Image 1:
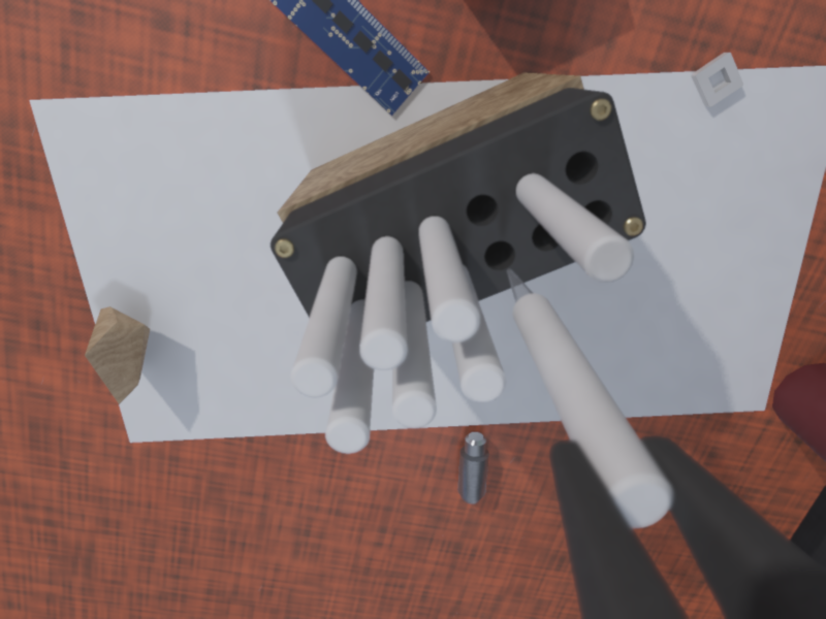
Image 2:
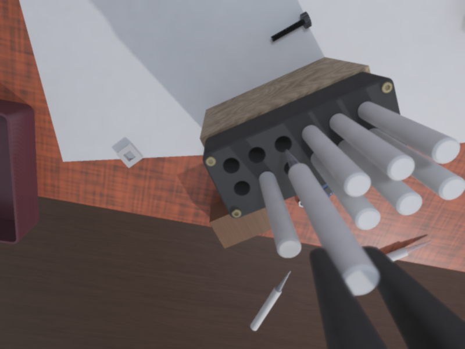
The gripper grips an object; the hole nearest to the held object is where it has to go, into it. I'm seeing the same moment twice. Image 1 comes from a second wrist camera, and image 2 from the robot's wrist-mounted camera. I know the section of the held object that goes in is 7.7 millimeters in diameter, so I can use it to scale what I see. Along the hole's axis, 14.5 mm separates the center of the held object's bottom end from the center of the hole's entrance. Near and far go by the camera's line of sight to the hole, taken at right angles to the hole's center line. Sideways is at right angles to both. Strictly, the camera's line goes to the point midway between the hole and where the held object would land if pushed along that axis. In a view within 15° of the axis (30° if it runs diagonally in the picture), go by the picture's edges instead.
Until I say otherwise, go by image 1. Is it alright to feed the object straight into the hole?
Yes. It's lined up and straight, so slide it straight in.
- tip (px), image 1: (509, 270)
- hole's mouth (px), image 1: (499, 255)
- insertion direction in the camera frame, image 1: [-0.03, -0.40, 0.92]
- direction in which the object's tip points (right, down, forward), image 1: [-0.03, -0.40, 0.92]
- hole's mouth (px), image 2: (283, 144)
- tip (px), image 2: (286, 150)
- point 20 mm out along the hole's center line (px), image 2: (289, 154)
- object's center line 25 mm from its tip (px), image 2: (294, 165)
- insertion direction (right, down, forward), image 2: [-0.03, -0.40, 0.92]
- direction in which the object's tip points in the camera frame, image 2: [-0.03, -0.40, 0.92]
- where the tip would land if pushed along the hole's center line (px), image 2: (282, 143)
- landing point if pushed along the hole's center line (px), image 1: (501, 257)
